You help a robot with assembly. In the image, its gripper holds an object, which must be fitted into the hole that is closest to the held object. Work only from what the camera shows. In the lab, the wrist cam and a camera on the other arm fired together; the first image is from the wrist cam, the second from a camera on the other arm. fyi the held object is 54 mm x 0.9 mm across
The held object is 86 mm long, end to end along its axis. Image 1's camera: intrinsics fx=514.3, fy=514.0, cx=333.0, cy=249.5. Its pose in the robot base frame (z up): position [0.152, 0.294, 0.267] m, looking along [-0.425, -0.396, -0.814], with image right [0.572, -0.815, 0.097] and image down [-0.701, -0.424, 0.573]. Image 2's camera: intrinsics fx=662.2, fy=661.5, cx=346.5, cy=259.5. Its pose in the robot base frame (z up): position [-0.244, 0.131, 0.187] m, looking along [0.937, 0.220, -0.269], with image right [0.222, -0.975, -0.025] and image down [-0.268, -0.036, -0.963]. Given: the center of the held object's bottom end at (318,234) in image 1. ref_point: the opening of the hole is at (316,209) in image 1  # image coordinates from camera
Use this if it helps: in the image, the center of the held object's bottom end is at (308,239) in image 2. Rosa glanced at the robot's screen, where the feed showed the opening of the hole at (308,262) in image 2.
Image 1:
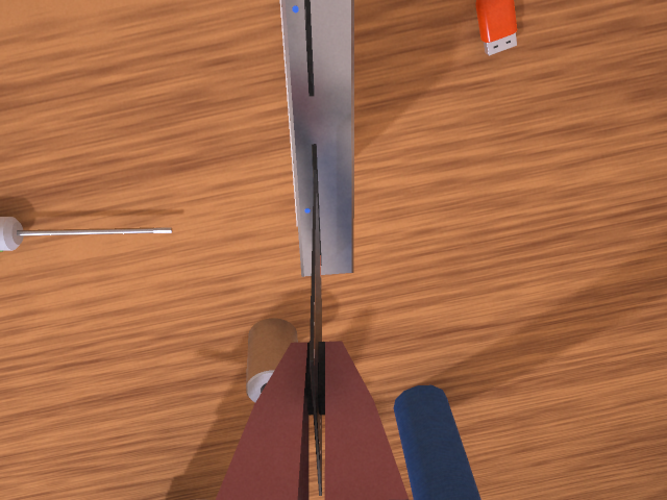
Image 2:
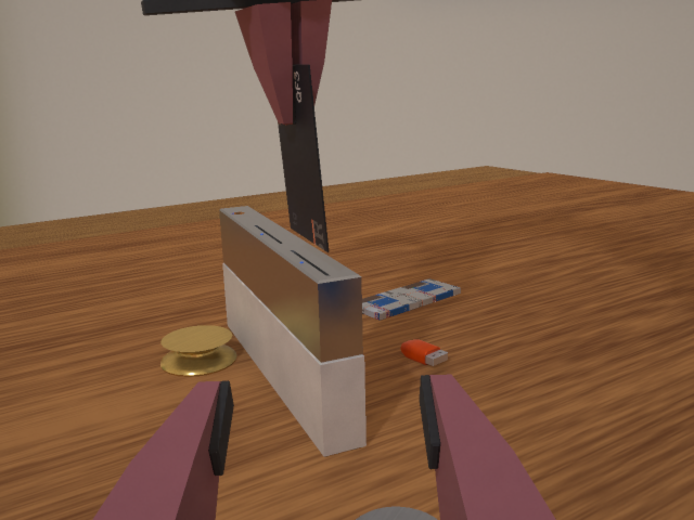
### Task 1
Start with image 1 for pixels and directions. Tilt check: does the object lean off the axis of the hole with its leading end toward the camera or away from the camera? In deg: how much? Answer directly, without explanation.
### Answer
toward, 1°
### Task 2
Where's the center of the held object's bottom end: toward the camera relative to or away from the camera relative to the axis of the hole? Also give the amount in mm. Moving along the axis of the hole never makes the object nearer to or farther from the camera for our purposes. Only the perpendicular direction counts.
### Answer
away, 3.1 mm
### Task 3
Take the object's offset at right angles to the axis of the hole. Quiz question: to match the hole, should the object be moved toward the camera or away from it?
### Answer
Toward it
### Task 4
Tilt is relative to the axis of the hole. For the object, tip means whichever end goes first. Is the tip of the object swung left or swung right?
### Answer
It's swung right.
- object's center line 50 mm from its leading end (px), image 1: (317,329)
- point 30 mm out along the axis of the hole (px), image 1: (323,254)
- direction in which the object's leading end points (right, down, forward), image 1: [-0.02, -0.59, 0.81]
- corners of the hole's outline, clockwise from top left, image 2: (290,250), (293,250), (329,275), (326,275)
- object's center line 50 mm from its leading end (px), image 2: (297,141)
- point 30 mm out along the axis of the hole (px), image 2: (306,205)
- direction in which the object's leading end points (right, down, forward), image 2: [0.09, 0.95, 0.31]
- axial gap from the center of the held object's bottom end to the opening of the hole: 12.7 mm
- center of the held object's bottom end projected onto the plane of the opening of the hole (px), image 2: (309,263)
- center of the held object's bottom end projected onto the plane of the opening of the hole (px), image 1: (315,216)
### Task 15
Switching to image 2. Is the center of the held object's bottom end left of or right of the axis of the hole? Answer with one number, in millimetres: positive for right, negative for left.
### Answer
0.5
